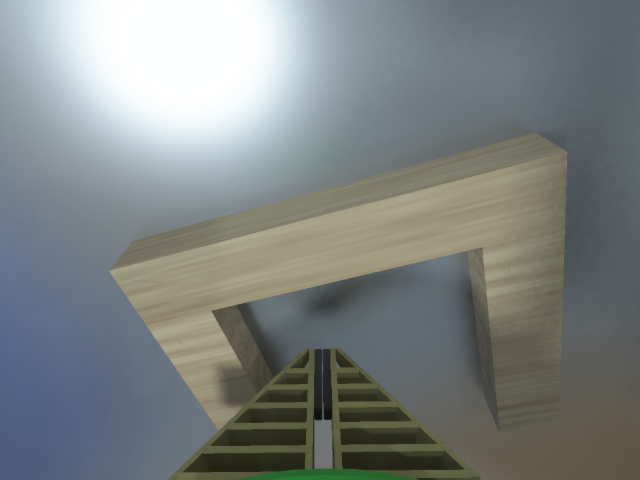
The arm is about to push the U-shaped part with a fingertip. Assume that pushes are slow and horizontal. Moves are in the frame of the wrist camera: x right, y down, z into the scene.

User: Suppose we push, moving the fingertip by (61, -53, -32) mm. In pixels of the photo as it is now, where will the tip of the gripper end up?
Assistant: (581, 167)

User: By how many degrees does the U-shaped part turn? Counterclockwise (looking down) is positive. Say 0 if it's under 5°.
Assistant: 0

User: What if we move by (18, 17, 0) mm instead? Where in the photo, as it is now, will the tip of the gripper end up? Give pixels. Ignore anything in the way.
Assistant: (377, 407)

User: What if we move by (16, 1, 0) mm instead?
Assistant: (372, 357)

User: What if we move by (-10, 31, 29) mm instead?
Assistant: (295, 412)

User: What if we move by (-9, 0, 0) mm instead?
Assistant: (294, 353)
